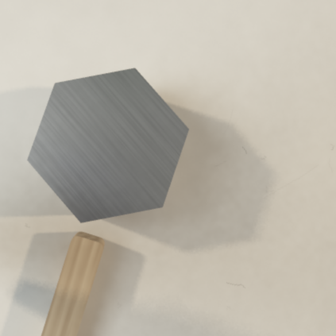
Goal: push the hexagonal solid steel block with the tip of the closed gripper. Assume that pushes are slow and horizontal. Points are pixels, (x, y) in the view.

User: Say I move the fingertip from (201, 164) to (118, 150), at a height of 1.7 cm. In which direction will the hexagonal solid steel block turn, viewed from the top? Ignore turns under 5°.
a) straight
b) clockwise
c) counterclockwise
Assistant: a
